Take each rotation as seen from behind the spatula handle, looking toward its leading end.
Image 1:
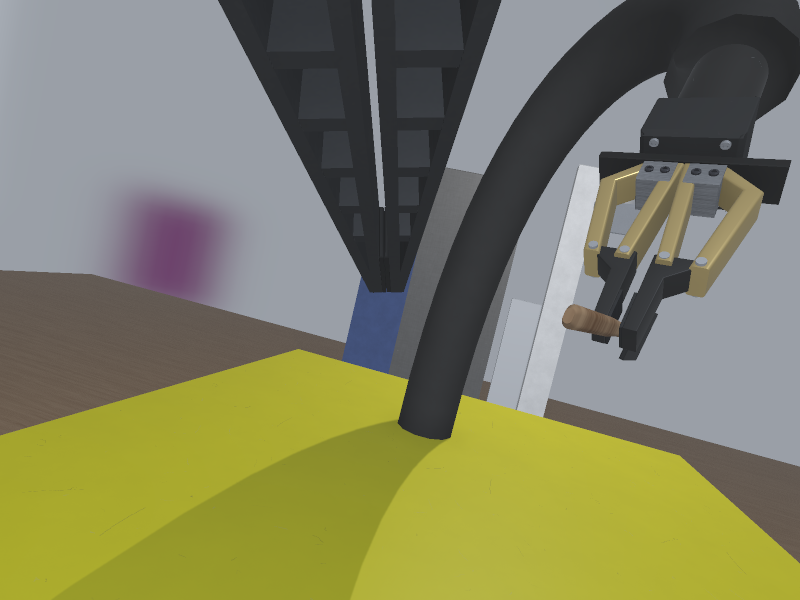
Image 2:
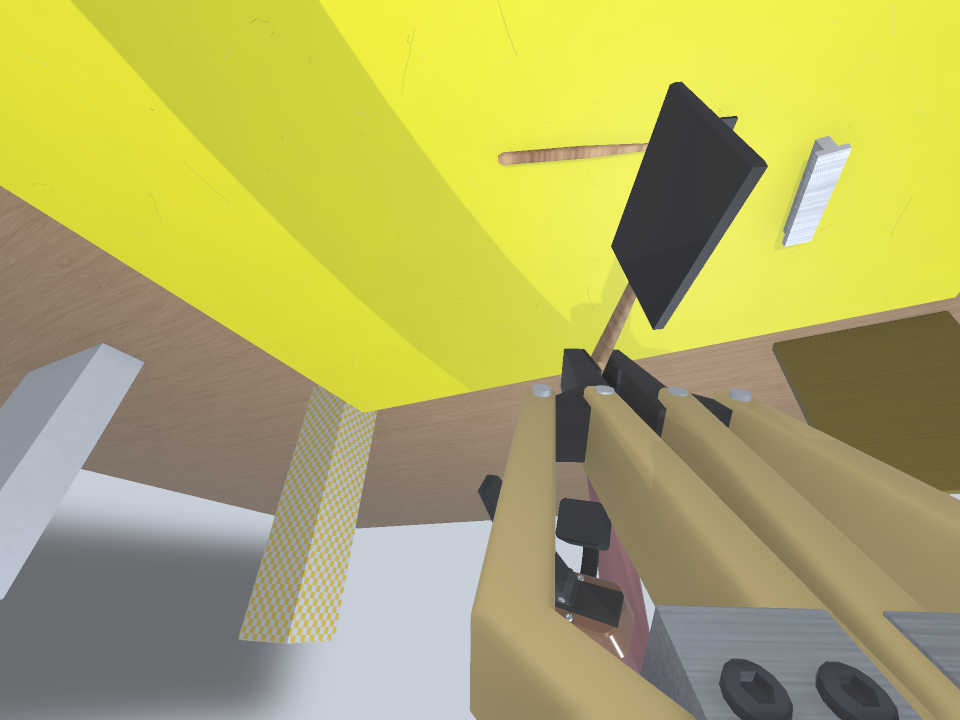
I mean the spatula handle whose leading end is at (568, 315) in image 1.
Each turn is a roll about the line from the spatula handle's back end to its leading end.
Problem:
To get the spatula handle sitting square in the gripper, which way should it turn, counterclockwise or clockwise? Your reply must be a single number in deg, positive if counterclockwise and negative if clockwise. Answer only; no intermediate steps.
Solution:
-9
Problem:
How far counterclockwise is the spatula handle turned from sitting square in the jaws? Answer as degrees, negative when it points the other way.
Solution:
9
